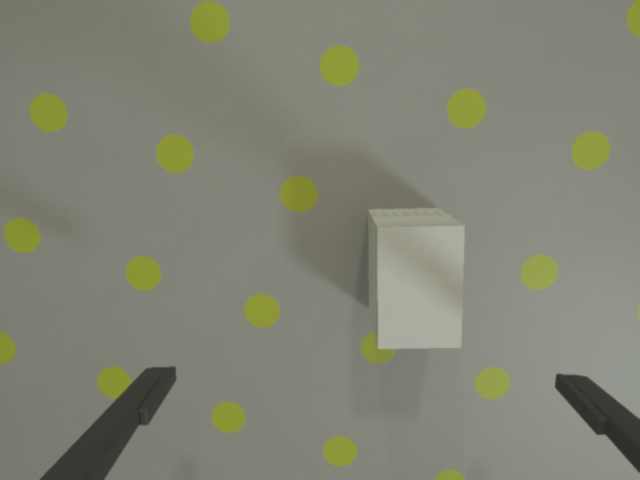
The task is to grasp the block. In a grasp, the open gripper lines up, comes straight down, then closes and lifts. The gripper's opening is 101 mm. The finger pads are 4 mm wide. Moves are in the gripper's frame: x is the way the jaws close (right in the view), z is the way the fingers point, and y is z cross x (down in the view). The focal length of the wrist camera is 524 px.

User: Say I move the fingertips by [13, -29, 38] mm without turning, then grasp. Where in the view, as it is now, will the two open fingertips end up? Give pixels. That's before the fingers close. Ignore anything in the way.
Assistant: [244, 240] and [553, 245]

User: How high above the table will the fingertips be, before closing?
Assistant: 14 mm

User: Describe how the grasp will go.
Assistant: It's held firmly, and lifts cleanly.

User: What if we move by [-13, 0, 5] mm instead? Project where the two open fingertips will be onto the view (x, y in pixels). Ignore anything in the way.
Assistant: [135, 362] and [498, 368]

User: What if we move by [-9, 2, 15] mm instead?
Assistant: [161, 357] and [501, 363]

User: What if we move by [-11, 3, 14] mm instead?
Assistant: [154, 361] and [496, 367]

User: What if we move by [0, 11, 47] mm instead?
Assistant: [215, 343] and [496, 348]

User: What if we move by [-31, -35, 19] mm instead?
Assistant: [85, 230] and [432, 235]
